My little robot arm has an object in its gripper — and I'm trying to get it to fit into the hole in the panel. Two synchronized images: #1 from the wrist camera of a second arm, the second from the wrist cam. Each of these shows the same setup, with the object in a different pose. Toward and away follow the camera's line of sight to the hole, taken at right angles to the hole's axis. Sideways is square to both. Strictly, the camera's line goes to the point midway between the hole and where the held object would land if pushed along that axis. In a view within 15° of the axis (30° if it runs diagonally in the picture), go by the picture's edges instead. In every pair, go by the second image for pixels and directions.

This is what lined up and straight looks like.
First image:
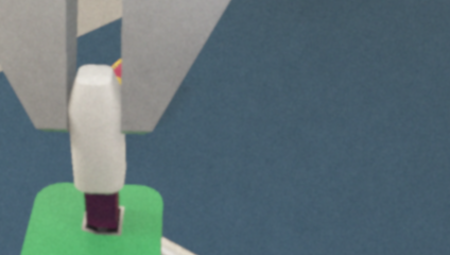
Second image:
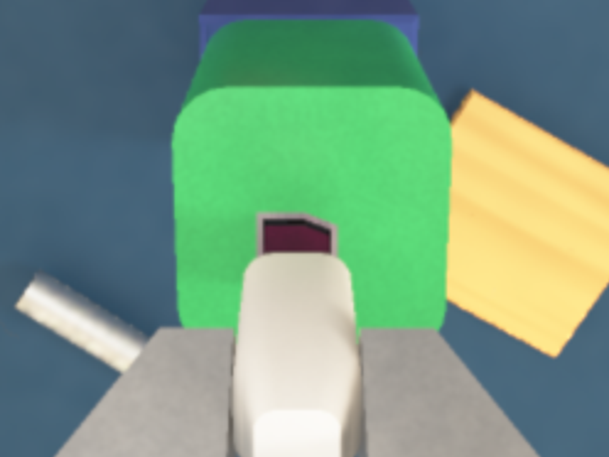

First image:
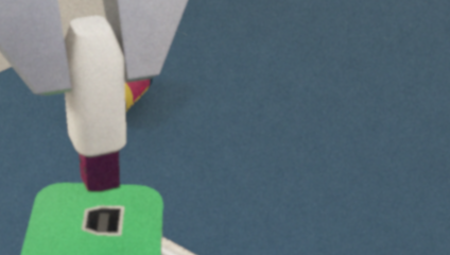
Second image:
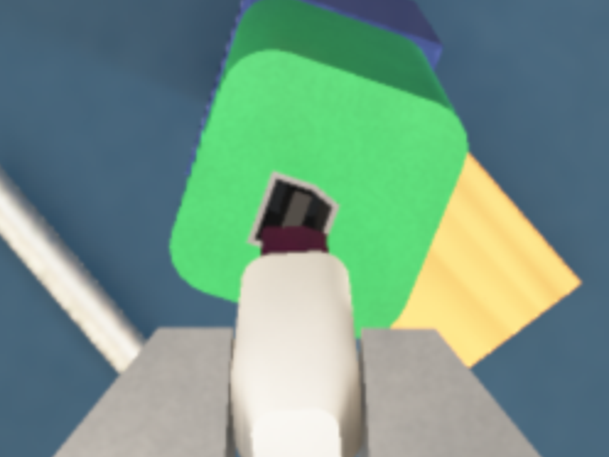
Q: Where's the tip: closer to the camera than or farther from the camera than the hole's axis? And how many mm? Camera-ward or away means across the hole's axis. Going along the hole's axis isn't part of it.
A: 0.2 mm farther
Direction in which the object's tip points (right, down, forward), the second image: [0.00, -0.28, 0.96]
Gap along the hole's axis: 11.9 mm

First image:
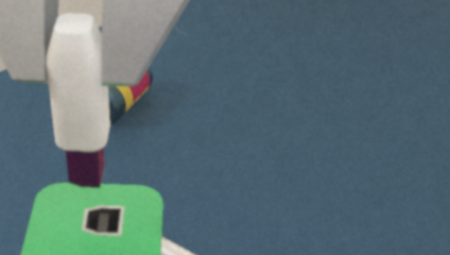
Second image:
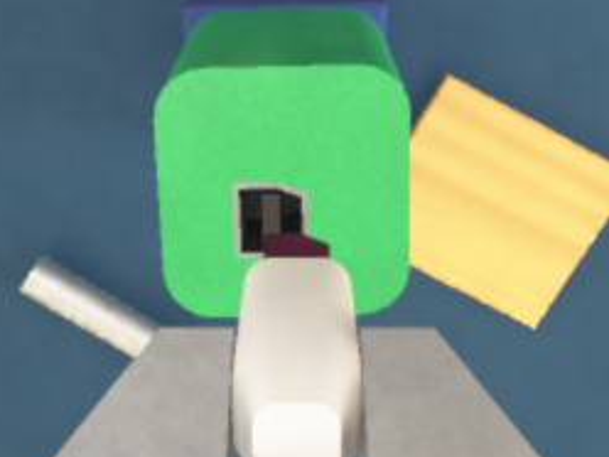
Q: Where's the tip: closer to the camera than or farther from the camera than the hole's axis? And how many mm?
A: 0.6 mm farther
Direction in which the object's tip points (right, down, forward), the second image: [0.00, -0.24, 0.97]
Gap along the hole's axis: 12.8 mm

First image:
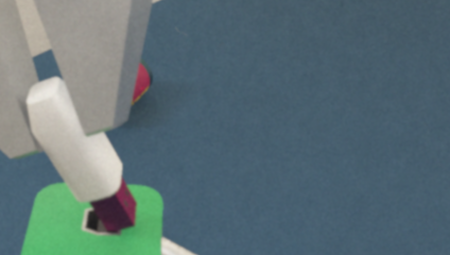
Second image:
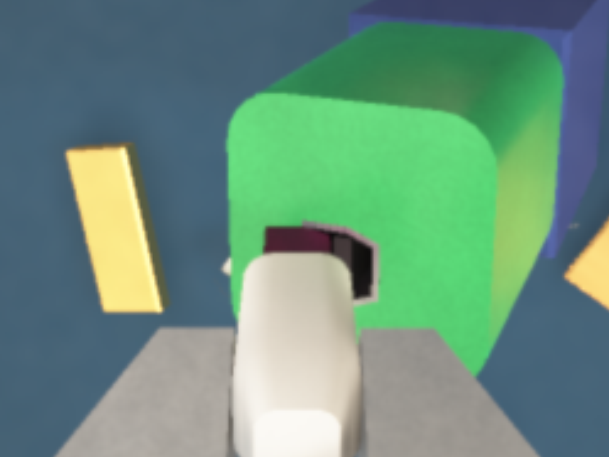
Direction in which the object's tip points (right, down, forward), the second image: [0.00, -0.28, 0.96]
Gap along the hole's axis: 1.5 mm

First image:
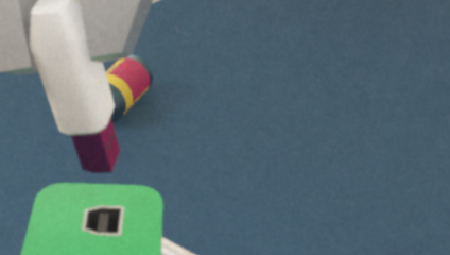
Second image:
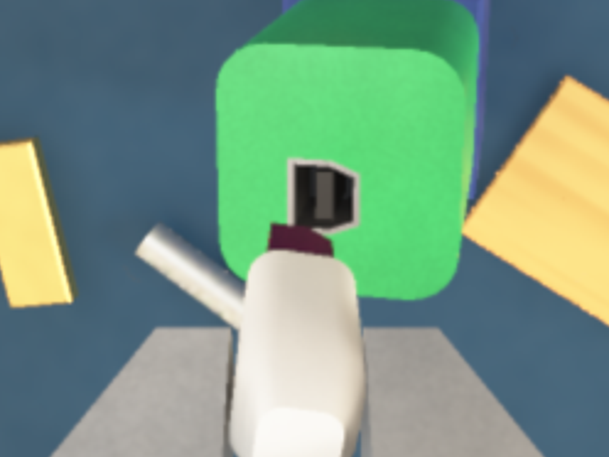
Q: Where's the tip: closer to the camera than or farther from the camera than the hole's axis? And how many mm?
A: 1.5 mm farther
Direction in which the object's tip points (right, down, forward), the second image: [0.00, -0.28, 0.96]
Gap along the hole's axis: 16.3 mm
